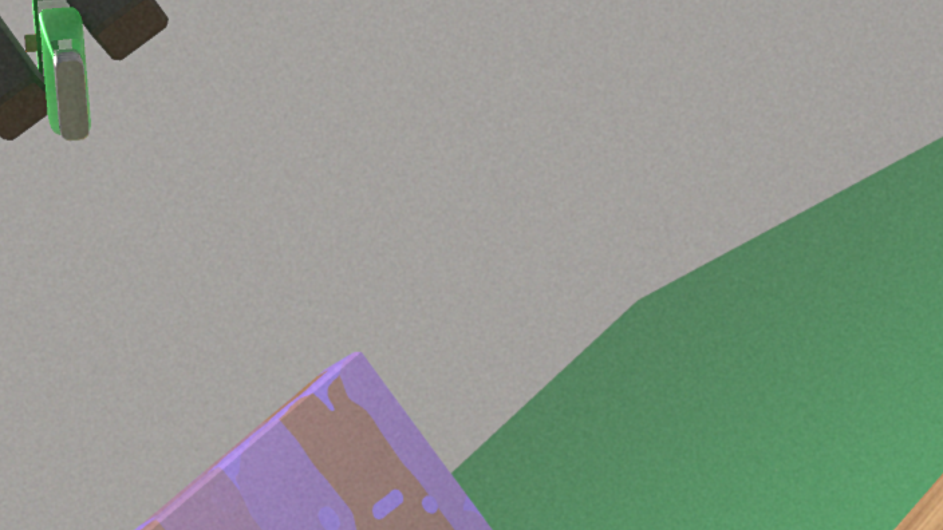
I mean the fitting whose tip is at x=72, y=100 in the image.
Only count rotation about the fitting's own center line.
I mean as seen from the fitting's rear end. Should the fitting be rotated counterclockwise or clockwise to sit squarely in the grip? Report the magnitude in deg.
31.9° clockwise

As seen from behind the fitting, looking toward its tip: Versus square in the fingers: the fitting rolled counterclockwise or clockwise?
Counterclockwise
